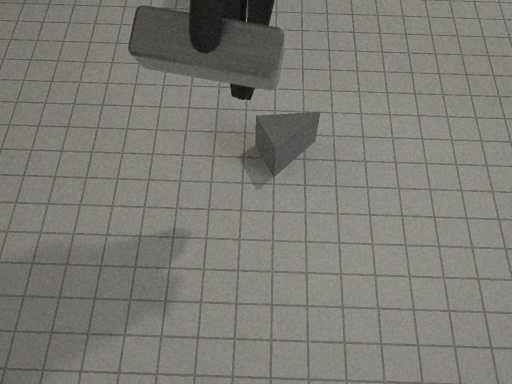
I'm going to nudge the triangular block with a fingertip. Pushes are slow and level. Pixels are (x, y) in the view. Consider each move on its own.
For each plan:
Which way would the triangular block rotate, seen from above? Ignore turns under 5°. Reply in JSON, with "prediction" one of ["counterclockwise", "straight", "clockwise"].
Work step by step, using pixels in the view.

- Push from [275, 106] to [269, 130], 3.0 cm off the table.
Center of mass: [282, 140]
Looking along the push, its line passes 1.3 cm right of the center of mass.
Pushing on the right turns it counterclockwise.
Answer: {"prediction": "counterclockwise"}

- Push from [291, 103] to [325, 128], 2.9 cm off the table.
Center of mass: [282, 140]
Looking along the push, its line passes 3.3 cm left of the center of mass.
Pushing on the left turns it clockwise.
Answer: {"prediction": "clockwise"}

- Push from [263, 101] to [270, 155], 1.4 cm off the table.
Center of mass: [282, 140]
Looking along the push, its line passes 1.2 cm right of the center of mass.
Pushing on the right turns it counterclockwise.
Answer: {"prediction": "counterclockwise"}

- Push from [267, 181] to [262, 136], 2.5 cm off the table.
Center of mass: [282, 140]
Looking along the push, its line passes 1.8 cm left of the center of mass.
Pushing on the left turns it clockwise.
Answer: {"prediction": "clockwise"}
